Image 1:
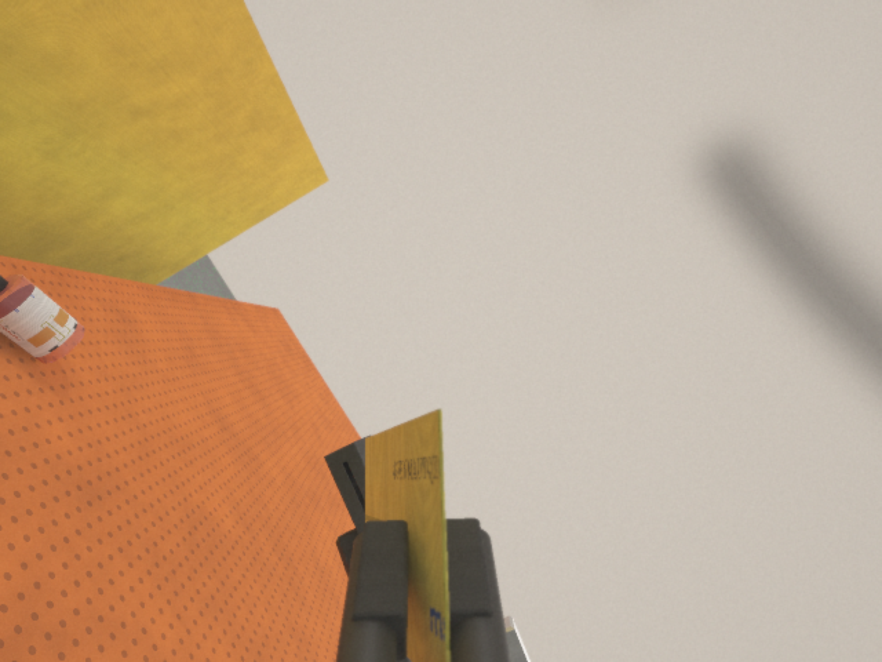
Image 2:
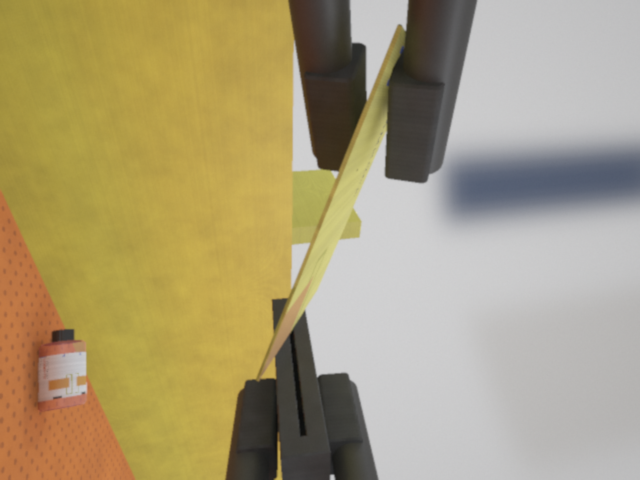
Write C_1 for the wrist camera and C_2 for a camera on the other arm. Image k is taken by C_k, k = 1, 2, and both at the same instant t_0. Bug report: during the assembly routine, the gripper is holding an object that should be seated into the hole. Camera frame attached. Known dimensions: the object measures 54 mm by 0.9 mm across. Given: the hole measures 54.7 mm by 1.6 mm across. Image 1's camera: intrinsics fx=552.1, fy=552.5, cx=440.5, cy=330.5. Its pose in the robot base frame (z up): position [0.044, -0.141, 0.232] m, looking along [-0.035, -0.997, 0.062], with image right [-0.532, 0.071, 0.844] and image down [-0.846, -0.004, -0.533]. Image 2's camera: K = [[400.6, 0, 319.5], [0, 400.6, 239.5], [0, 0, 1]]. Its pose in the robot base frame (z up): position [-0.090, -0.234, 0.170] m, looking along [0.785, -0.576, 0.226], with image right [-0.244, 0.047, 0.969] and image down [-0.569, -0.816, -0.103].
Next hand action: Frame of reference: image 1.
Swing the object's back end 19° left and 8° toward the bottom of the picture, pivoting on its tip. Turn it 25° counterclockwise, as seen from its back end. Move the object 3.0 mm right and 6.5 mm toward the bottom of the picture. Then push it straight in.

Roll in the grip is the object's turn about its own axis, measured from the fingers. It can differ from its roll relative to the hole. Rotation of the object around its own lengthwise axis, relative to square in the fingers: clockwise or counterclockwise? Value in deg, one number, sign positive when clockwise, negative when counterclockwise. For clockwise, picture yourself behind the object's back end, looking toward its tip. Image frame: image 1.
-1
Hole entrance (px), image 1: (377, 534)
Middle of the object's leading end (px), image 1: (366, 519)
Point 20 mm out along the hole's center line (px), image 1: (368, 550)
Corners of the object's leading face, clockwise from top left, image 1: (364, 442), (367, 442), (367, 601), (364, 601)
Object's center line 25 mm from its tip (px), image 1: (381, 524)
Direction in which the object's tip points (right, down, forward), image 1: [-0.30, 0.25, 0.92]
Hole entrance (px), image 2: (294, 357)
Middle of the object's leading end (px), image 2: (292, 326)
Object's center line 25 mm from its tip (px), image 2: (319, 261)
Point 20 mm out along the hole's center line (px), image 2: (291, 304)
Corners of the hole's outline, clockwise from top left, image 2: (286, 306), (290, 306), (306, 432), (299, 433)
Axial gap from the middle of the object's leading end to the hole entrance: 6.2 mm
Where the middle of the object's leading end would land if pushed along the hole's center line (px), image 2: (292, 342)
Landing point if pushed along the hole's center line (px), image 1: (368, 515)
